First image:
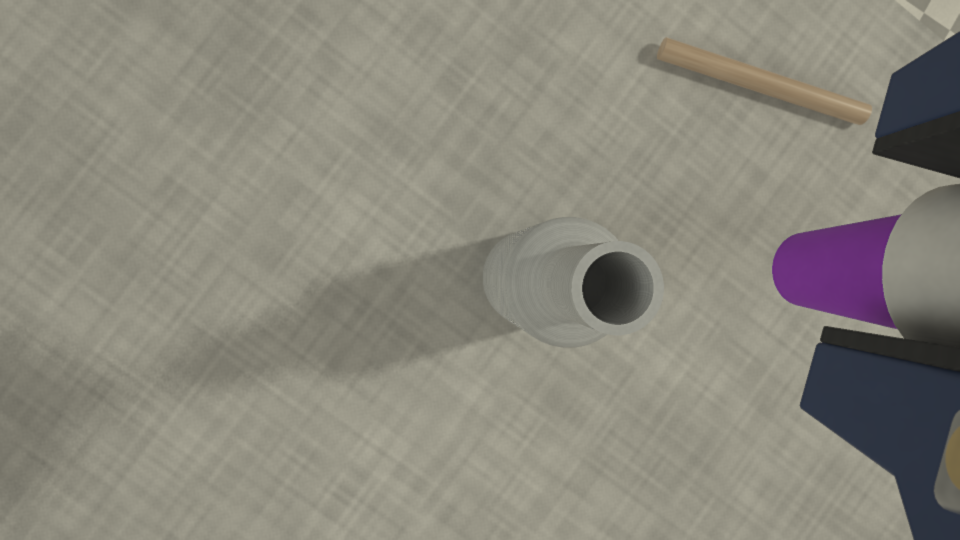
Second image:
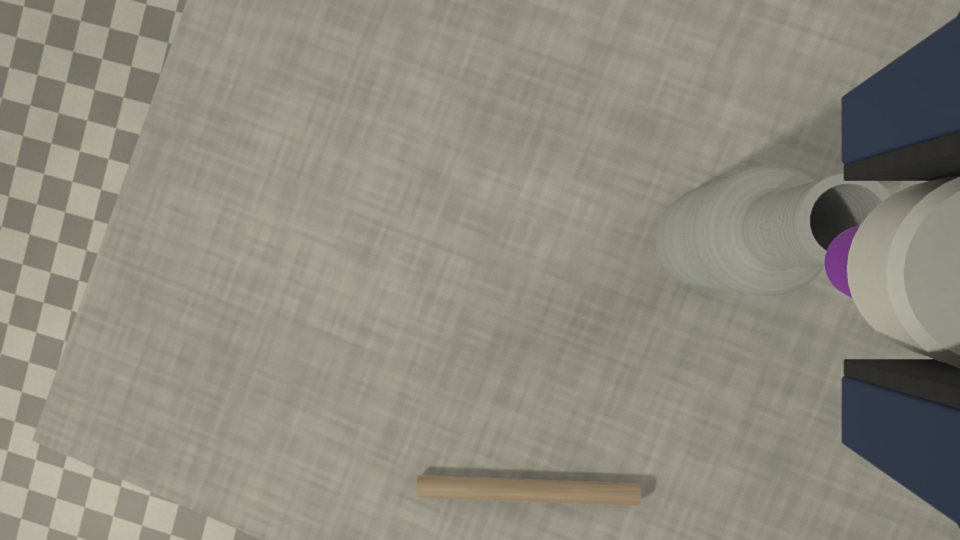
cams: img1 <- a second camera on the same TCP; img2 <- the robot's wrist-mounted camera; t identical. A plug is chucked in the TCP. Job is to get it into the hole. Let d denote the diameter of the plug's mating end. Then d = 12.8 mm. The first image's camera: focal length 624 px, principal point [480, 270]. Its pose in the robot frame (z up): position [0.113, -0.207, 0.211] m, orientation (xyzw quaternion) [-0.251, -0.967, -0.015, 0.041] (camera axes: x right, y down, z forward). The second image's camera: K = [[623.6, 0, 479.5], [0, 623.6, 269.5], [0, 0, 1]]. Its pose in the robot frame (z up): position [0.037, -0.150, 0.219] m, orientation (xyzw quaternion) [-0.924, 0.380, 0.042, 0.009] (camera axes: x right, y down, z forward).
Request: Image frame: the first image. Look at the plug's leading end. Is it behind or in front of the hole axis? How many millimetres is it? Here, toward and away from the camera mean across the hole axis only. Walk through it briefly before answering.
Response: The first image: tip at [804, 269], hole at [618, 288]
The second image: tip at [864, 262], hole at [847, 220]
Let g be the gap along the axis, d the offset away from the first image's camera, and s the offset downward in the first image
s ≈ -4.6 mm
In the first image it looks 23.9 mm out along the axis: 0.3 g + 0.95 d + 0.06 s = 23.9
In the second image it looks 1.4 mm out along the axis: 0.44 g - 0.9 d - 0.08 s = 1.4
Solving: g = 33.1 mm, d = 15.0 mm
Answer: 15.0 mm behind
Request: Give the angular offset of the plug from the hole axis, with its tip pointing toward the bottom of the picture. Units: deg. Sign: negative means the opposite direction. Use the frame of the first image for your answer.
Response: 0
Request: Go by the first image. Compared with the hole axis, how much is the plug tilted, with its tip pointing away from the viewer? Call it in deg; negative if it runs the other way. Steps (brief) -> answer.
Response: If it were straight, the plug would be seen about 32° from end-on
It's seen about 40° from end-on
Its rear end leans 40 - 32 = 8° away from the viewer, so its tip points toward the viewer
Answer: -8
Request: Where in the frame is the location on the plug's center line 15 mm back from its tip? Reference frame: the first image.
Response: [902, 271]
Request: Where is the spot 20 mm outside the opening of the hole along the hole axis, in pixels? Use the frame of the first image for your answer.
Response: [658, 293]
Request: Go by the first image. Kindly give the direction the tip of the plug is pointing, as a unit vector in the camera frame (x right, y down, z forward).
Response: [-0.22, -0.02, 0.97]
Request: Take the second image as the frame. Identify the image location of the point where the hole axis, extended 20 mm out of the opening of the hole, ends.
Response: [913, 212]
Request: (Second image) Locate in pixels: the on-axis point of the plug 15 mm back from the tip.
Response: [916, 266]
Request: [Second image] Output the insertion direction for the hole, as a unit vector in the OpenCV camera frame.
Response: [0.09, -0.02, 1.00]
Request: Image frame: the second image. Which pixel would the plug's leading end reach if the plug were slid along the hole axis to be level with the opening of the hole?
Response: [771, 261]
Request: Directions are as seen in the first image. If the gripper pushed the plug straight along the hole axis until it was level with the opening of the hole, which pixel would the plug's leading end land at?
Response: [697, 268]
